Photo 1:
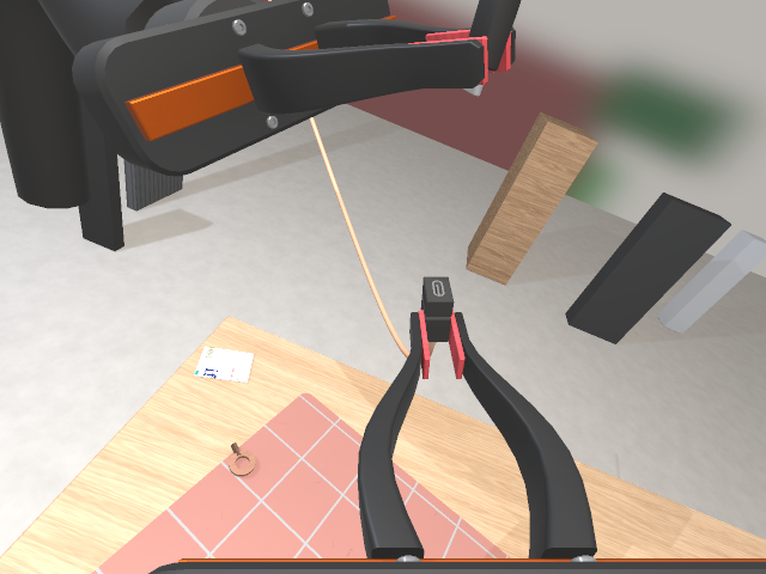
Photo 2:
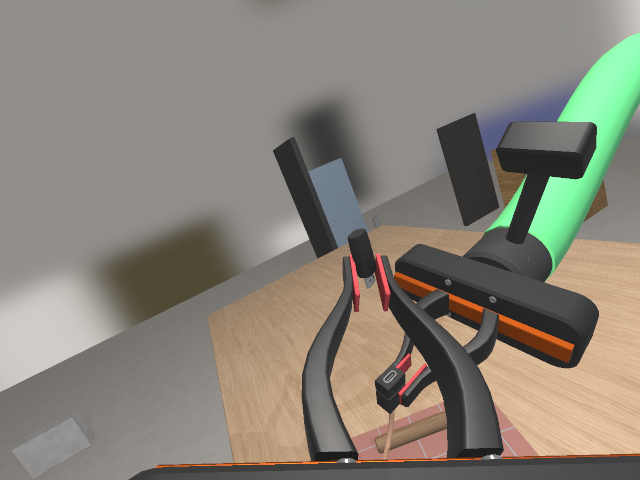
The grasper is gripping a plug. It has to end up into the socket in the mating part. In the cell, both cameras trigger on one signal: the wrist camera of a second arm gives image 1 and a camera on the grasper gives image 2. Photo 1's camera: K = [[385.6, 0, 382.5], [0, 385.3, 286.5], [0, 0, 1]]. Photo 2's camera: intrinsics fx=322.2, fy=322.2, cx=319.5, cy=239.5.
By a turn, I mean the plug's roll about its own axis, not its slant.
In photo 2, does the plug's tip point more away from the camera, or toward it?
away
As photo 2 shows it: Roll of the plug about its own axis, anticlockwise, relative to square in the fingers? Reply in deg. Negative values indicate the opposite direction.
-32
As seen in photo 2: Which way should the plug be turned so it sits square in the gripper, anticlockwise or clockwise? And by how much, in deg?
32° anticlockwise
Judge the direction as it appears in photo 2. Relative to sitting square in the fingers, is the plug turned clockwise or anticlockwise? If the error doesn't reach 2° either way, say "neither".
clockwise
